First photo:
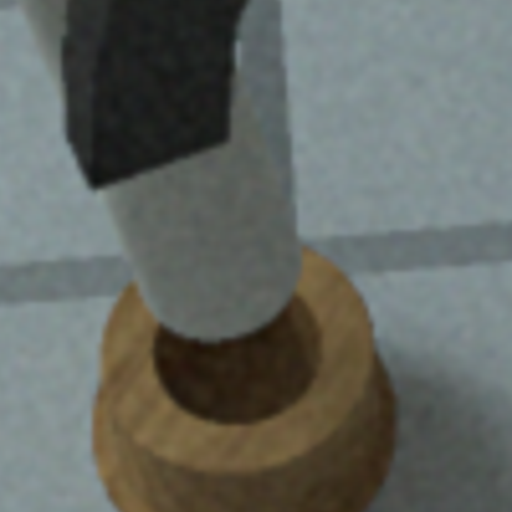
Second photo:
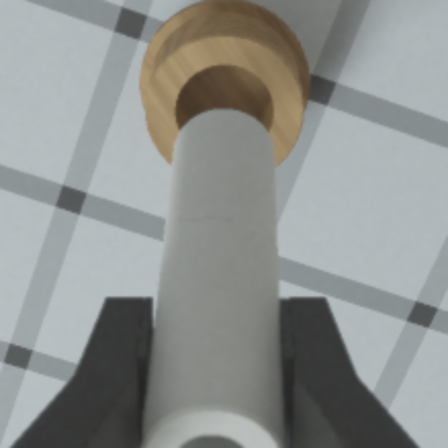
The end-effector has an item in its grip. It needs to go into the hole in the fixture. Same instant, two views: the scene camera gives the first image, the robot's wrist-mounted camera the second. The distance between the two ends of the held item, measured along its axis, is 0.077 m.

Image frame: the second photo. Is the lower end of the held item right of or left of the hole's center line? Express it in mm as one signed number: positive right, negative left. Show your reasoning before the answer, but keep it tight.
Leading end at [224, 154], hole at [224, 112]
Gap along the axis ≈ 19.2 mm
Pushed straight in, it lands at [224, 117]
Its miss has a component of 0.4 px left
Scale that way ≈ 5.43 px/mm
Offset = 0.4 / 5.43 = 0.1 mm
Answer: -0.1
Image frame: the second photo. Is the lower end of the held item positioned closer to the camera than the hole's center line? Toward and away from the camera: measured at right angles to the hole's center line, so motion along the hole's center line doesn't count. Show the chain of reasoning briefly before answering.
The second photo: leading end at [224, 154], hole at [224, 112]
The first photo: leading end at [220, 265], hole at [237, 349]
Let g be the gap along the axis, d the offset away from the second photo's camera, and s the offset to the right in the second photo
s ≈ -0.1 mm
In the second photo it looks 7.1 mm out along the axis: 0.32 g + 0.95 d = 7.1
In the first photo it looks 8.9 mm out along the axis: 0.48 g - 0.27 d - 0.84 s = 8.9
Solving: g = 19.0 mm, d = 1.1 mm
Answer: no
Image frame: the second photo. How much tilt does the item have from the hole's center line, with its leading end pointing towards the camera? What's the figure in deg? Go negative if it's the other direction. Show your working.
If it were straight, the item would be seen about 21° from end-on
It's seen about 28° from end-on
Its tail end leans 28 - 21 = 7° farther from the camera, so its leading end points closer to the camera
Answer: 7
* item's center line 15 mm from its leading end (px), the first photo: [194, 198]
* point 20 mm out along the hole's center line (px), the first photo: [229, 258]
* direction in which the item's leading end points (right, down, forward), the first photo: [0.04, 0.53, 0.85]
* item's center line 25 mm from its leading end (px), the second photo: [221, 231]
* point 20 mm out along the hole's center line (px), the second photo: [224, 150]
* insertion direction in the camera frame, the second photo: [-0.01, -0.41, 0.91]
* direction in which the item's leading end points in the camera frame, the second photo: [0.01, -0.53, 0.85]
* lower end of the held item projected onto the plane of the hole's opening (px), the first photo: [229, 353]
